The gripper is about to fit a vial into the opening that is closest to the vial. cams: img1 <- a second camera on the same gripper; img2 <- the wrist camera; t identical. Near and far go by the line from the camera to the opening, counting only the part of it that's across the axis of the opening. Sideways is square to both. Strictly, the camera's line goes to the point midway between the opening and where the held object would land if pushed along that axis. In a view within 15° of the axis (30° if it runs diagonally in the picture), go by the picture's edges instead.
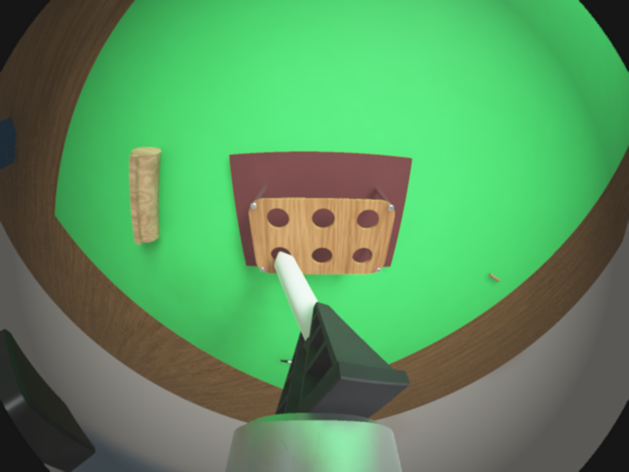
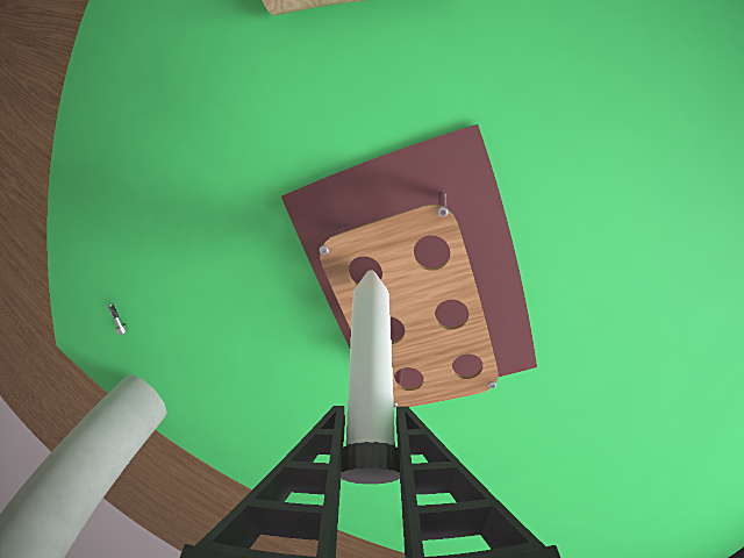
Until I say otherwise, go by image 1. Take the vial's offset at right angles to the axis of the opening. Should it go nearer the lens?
No
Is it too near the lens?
Yes
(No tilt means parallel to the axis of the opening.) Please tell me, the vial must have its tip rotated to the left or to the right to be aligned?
To the right.
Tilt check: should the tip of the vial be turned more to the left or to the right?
right
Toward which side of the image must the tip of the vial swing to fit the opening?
Right
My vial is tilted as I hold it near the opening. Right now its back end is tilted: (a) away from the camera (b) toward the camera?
b
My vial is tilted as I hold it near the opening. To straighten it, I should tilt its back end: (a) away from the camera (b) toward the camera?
a
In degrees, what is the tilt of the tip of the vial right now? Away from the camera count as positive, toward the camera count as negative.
+8°
